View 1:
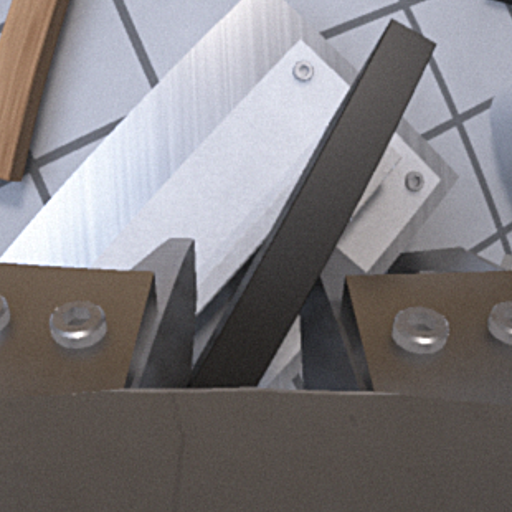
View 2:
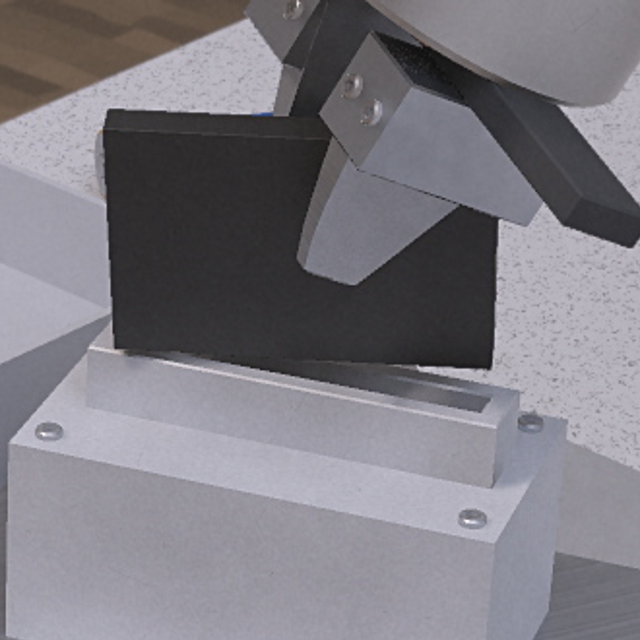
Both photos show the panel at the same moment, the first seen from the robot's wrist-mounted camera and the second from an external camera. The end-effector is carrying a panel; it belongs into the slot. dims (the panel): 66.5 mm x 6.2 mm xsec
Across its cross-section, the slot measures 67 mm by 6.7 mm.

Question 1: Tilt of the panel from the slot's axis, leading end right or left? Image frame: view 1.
right
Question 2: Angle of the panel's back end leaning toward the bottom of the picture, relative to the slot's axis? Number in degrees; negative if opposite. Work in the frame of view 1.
-8
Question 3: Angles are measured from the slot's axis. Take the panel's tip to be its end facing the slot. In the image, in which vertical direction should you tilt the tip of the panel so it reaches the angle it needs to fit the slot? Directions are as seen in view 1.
Up
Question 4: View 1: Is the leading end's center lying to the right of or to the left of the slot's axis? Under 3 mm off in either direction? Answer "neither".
neither
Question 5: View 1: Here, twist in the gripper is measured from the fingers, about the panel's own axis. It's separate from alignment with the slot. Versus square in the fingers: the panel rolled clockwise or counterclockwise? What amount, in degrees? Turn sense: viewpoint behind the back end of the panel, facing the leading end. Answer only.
clockwise, 28 degrees
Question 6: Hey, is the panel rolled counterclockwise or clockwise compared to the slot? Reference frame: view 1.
counterclockwise
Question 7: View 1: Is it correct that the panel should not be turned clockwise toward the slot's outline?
No
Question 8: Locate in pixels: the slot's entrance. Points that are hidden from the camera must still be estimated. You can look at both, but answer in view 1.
[261, 269]
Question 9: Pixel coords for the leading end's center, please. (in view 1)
[265, 272]
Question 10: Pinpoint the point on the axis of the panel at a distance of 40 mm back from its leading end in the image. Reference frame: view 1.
[276, 282]
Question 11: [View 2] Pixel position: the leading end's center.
[303, 349]
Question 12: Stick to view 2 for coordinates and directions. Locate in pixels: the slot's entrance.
[302, 367]
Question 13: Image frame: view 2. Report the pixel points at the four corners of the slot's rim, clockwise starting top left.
[131, 325], [490, 395], [480, 411], [118, 340]
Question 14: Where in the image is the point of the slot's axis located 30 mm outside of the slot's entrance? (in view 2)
[311, 212]
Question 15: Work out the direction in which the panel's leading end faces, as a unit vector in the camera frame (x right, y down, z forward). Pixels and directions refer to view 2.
[0.06, 0.75, 0.66]
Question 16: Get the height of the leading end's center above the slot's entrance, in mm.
3.6 mm
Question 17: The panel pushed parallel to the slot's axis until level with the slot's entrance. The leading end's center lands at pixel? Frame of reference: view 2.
[301, 367]
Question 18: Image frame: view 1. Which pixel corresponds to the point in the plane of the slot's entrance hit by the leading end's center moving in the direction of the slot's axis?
[261, 269]
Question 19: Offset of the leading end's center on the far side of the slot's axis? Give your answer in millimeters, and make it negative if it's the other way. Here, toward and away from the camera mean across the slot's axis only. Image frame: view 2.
0.1
